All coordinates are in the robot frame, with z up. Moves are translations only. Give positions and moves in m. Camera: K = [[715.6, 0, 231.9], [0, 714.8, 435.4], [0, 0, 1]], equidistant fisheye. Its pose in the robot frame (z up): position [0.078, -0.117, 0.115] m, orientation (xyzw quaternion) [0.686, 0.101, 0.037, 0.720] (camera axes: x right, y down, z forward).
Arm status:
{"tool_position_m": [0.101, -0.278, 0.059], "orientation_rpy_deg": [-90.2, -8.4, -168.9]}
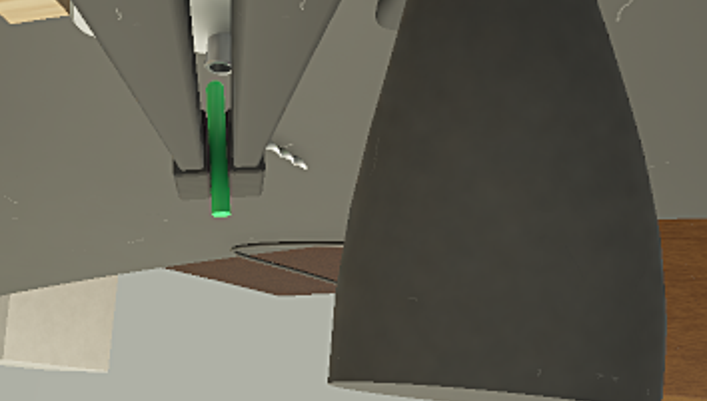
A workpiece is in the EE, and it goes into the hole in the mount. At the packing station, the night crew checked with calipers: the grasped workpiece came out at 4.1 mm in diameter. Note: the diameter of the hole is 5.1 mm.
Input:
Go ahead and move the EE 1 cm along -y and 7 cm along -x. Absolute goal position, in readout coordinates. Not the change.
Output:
[0.031, -0.288, 0.059]
